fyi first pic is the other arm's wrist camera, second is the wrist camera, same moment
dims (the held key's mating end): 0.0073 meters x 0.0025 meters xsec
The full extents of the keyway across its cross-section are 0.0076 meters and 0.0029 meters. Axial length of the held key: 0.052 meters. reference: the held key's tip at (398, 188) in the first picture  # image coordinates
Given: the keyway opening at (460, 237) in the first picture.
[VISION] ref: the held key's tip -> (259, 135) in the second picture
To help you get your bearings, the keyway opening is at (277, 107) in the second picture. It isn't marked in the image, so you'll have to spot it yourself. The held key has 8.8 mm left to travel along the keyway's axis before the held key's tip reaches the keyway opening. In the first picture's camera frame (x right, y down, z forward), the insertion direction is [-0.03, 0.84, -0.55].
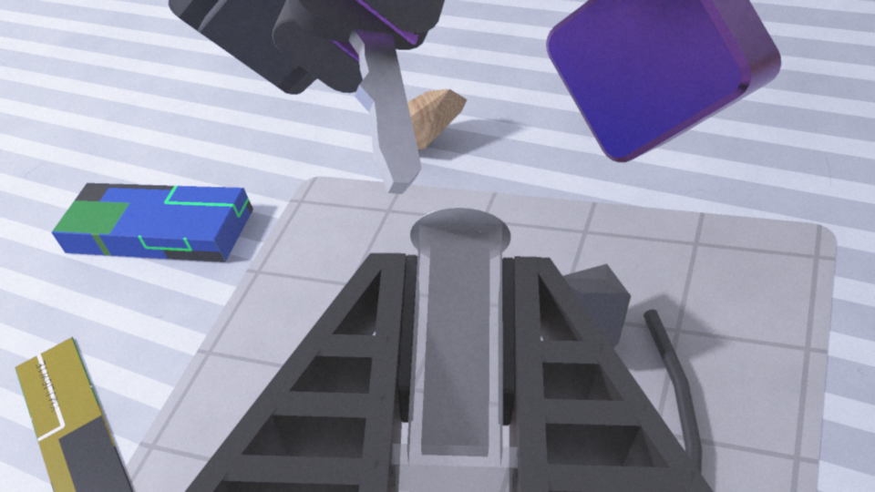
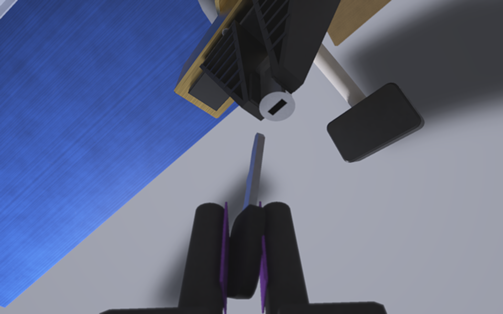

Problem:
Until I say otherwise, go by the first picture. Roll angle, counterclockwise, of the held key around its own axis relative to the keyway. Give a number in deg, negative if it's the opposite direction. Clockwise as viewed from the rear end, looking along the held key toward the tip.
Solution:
+21

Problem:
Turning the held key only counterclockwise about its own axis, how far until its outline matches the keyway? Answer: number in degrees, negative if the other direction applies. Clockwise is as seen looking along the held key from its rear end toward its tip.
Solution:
-21

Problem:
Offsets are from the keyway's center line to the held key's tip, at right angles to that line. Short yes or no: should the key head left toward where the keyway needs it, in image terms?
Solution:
No

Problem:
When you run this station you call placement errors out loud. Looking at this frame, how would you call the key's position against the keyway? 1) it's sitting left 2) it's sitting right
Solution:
1

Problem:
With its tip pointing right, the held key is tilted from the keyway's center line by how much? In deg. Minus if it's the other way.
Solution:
+12

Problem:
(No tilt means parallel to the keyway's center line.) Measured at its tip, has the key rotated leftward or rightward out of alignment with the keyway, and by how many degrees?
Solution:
Rightward, 12°

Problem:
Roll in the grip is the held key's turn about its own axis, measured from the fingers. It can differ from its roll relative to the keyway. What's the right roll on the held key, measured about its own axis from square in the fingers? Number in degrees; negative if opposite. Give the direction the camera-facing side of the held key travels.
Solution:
-17

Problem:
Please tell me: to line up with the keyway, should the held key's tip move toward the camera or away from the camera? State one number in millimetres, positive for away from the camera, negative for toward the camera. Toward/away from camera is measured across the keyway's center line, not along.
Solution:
-1.7
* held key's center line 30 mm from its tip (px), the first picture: (367, 33)
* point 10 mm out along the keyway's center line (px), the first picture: (462, 176)
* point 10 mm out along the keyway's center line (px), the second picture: (279, 124)
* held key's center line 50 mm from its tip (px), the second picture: (236, 289)
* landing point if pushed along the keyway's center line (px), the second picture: (258, 119)
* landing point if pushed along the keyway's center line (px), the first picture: (394, 241)
